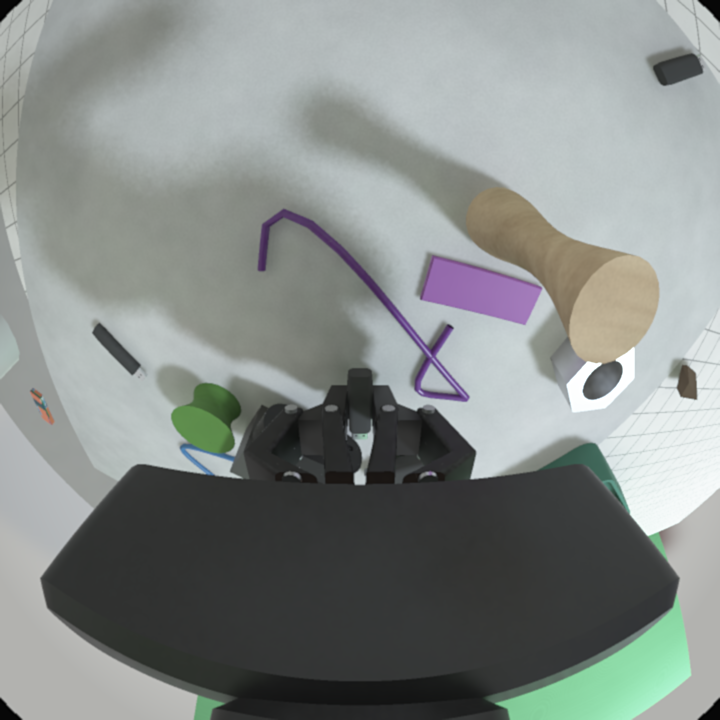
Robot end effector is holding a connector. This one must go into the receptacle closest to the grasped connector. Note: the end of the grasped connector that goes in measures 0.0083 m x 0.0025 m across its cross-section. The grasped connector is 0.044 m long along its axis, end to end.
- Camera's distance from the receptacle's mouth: 16.3 cm
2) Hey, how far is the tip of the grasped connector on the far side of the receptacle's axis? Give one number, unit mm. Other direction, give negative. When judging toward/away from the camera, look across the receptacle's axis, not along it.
+1
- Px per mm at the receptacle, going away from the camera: 1.3
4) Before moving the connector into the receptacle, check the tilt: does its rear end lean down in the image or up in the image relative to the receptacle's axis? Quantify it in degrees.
Up, 27°
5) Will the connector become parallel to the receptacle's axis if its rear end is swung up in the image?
No
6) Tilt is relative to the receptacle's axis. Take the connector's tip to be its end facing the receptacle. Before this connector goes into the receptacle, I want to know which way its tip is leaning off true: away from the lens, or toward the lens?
Away from the lens
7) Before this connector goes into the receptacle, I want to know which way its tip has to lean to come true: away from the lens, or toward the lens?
Toward the lens
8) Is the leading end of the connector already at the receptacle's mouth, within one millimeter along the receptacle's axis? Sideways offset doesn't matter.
No
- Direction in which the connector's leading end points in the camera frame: [0.00, 0.77, 0.64]
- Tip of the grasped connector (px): (359, 437)
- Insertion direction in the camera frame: [-0.57, 0.63, 0.53]
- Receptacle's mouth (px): (346, 446)
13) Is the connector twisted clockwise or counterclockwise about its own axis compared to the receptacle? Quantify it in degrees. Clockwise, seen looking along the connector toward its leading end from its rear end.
Counterclockwise, 4°
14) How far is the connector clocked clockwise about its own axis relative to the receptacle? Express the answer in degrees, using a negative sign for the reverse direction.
-4
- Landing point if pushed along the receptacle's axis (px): (349, 446)
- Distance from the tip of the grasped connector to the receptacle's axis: 2 mm
